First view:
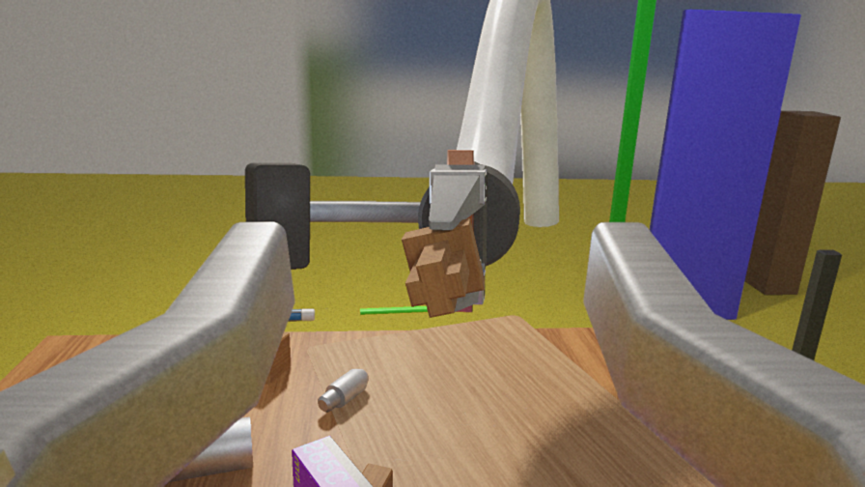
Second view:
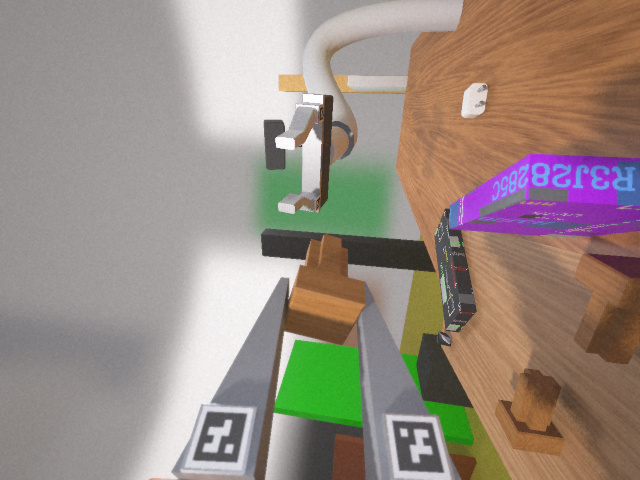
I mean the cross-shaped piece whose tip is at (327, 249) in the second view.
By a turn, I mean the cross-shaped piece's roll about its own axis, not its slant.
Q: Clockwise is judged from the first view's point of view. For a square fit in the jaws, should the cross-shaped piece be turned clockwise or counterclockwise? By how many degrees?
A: clockwise, 14°
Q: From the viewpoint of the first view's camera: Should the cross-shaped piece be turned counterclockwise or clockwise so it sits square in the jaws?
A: clockwise
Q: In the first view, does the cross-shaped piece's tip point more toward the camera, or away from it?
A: toward
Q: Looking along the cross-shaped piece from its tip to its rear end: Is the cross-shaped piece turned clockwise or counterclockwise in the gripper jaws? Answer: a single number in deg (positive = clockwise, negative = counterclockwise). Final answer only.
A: -14
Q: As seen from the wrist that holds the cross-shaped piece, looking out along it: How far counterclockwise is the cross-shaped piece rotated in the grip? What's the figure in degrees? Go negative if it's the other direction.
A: -14
